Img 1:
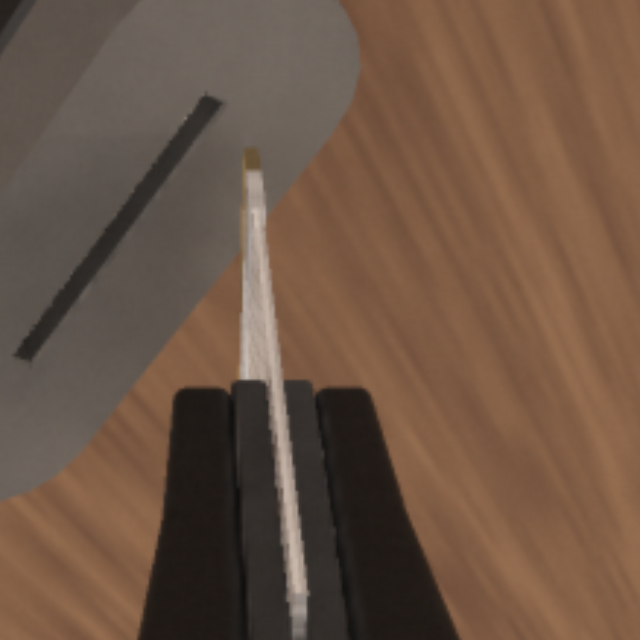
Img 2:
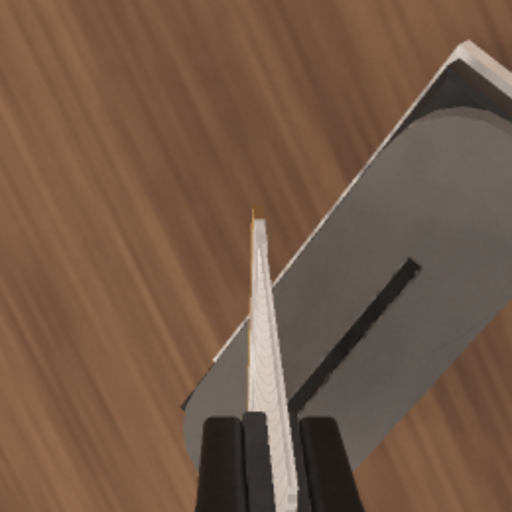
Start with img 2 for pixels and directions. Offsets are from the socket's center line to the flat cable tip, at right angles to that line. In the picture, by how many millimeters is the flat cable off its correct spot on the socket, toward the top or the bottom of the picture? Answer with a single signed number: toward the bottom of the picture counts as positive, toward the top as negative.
-4.9 mm
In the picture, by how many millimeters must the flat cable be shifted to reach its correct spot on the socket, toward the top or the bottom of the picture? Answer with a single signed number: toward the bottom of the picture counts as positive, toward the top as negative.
+4.9 mm
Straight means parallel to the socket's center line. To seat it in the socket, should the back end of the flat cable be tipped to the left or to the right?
left
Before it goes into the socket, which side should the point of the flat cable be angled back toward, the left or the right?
It should be angled back toward the right.
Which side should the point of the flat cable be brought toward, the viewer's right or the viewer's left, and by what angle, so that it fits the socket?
The viewer's right, 16.4°
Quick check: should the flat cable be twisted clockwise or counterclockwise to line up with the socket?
clockwise
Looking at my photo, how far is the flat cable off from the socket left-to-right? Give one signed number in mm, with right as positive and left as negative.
-9.0 mm
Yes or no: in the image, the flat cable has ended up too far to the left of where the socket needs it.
Yes
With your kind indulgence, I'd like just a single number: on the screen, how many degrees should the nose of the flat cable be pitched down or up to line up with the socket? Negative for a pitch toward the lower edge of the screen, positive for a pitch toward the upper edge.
-11.9°
